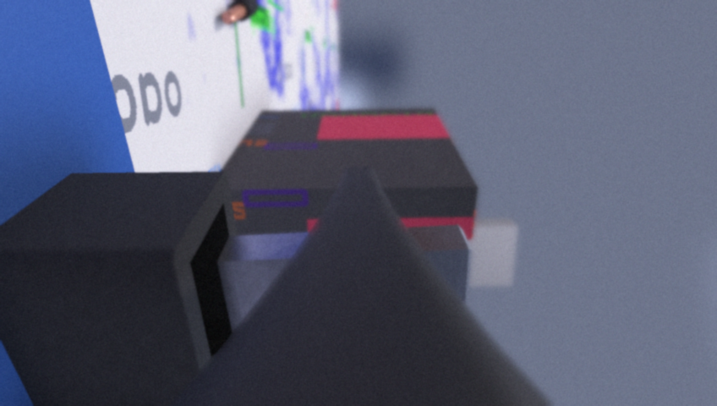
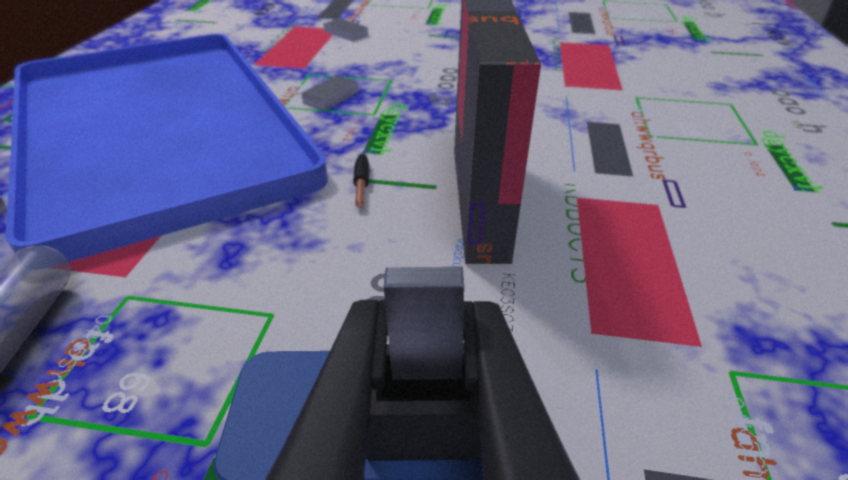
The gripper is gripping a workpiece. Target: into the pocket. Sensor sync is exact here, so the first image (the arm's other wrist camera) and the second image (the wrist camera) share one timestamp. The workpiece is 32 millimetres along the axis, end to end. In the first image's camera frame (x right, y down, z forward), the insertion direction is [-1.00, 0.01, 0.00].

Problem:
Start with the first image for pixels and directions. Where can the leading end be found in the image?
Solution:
(230, 301)
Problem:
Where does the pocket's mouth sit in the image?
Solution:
(224, 308)
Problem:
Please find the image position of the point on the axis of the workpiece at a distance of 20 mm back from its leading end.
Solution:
(374, 294)
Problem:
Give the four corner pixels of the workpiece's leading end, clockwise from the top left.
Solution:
(224, 242), (243, 333), (235, 359), (214, 263)
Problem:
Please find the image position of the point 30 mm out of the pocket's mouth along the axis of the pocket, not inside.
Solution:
(445, 306)
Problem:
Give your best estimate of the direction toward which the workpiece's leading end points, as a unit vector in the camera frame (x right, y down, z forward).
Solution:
[-1.00, 0.05, 0.00]
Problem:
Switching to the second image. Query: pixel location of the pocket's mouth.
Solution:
(427, 376)
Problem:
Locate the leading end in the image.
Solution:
(427, 370)
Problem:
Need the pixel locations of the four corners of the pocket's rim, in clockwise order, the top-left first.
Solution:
(378, 354), (474, 353), (479, 400), (375, 401)
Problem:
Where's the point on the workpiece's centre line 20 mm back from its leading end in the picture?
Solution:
(425, 315)
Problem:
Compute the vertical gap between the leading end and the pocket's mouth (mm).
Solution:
0 mm
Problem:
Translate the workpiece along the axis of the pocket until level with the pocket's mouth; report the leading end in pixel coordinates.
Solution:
(427, 371)
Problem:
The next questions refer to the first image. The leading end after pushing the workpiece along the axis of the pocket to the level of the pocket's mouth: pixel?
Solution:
(227, 301)
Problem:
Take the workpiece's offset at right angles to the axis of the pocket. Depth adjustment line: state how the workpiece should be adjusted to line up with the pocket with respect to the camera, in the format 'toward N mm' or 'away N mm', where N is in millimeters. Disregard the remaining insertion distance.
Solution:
toward 1 mm
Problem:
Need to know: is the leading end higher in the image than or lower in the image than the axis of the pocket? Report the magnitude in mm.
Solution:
Higher, 1 mm
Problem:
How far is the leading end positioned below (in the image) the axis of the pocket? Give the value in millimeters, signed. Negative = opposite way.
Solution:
-1
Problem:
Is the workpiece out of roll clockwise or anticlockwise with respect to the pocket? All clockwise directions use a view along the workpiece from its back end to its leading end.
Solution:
Clockwise
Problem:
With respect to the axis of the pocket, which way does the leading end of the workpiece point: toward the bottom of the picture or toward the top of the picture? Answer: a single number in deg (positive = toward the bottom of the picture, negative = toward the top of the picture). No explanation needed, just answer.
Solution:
2
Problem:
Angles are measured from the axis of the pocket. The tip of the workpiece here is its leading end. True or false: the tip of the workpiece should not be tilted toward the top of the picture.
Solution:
False
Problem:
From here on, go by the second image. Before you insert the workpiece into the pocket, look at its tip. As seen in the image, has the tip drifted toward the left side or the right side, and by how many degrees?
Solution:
The right side, 2 degrees
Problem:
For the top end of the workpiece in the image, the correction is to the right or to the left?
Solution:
right
